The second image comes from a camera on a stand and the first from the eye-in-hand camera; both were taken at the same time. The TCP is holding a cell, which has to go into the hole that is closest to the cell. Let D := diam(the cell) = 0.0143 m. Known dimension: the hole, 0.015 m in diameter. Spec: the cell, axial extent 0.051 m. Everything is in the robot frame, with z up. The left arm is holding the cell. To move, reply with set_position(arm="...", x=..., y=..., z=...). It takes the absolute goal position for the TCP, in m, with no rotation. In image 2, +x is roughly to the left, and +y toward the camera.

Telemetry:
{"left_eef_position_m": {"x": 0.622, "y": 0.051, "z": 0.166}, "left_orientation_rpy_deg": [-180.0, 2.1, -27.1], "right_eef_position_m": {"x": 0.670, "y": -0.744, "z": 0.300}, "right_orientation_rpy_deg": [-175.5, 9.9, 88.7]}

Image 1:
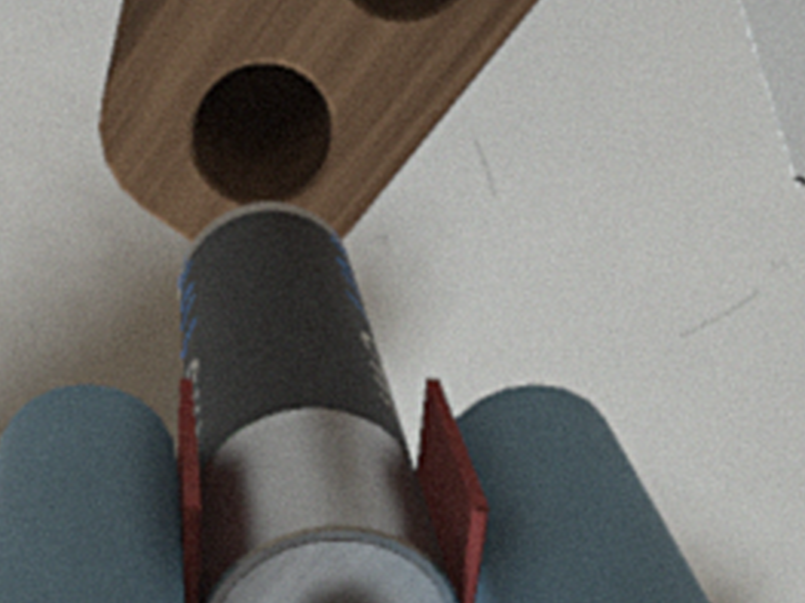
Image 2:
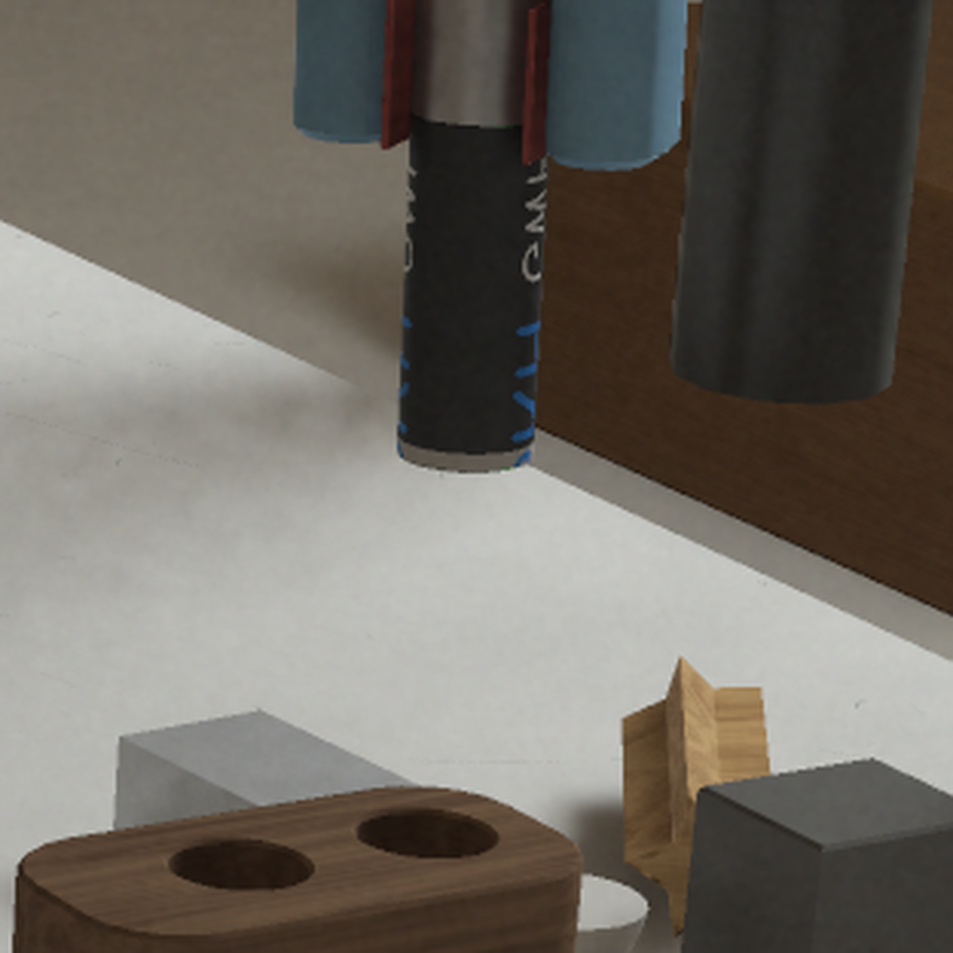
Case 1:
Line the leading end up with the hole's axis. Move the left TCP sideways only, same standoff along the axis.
set_position(arm="left", x=0.623, y=0.050, z=0.166)
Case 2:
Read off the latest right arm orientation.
[-175.5, 9.9, 88.7]
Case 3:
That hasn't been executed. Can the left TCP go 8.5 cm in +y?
set_position(arm="left", x=0.622, y=0.136, z=0.166)
